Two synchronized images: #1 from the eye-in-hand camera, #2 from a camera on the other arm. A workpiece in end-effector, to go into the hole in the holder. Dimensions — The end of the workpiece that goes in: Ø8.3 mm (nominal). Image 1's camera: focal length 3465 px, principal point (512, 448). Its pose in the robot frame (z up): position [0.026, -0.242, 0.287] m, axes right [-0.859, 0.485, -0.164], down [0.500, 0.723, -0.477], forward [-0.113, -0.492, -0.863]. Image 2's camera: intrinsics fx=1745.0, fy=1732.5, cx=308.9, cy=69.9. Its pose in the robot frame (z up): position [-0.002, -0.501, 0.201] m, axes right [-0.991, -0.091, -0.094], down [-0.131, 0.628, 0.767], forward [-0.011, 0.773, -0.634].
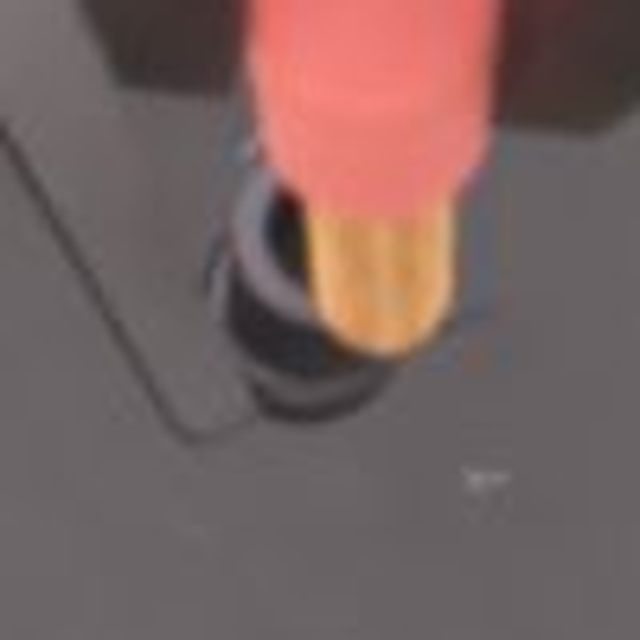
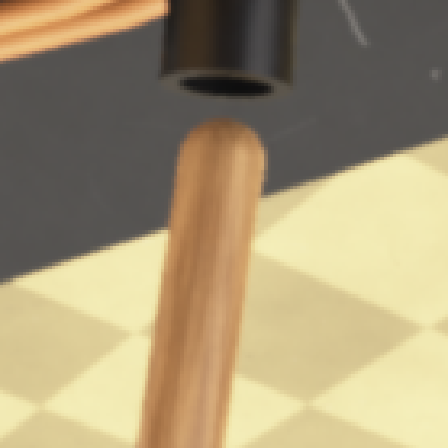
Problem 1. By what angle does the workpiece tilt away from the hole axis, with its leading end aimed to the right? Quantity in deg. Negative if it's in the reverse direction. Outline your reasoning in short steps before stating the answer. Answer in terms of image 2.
Leading end at (227, 120)
30 mm back along its center line: (183, 425)
If it were straight, that would be at (205, 428)
The difference has a component of 21.9 px to the left
At about 10.65 px/mm, that's 21.9 / 10.65 = 2.1 mm
Its tail end leans asin(2.1 / 30) = 4° that way, so its leading end points to the right
=> 4
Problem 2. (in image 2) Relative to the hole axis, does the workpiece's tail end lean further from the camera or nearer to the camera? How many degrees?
Nearer, 3 deg
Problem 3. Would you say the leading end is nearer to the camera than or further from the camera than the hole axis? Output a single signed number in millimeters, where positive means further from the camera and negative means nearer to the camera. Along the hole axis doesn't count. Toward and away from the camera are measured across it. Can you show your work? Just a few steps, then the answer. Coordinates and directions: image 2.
Image 2: leading end at (227, 120), hole at (226, 86)
Image 1: leading end at (383, 301), hole at (330, 230)
Let g be the gap along the axis, d the offset away from image 2's camera, and s the offset to the right in image 2
s ≈ 0.4 mm
In image 2 it looks 3.4 mm out along the axis: 0.97 g + 0.22 d = 3.4
In image 1 it looks -3.4 mm out along the axis: 0.22 g - 0.68 d + 0.7 s = -3.4
Solving: g = 2.1 mm, d = 6.1 mm
=> 6.1
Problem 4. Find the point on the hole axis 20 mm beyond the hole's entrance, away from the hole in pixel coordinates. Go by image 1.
(352, 160)
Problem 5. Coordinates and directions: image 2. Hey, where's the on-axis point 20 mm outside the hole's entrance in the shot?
(210, 294)
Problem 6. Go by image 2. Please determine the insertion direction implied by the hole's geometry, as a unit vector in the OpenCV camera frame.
[0.06, -0.97, 0.24]
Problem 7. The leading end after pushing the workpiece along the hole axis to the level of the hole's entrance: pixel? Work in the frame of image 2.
(229, 100)
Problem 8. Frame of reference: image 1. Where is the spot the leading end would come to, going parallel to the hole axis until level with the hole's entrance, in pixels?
(381, 307)
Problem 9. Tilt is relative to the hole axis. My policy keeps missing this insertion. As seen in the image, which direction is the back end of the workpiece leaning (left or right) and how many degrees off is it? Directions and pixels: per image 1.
Left, 5 degrees
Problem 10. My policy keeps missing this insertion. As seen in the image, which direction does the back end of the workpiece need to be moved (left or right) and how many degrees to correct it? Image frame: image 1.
Right, 5 degrees
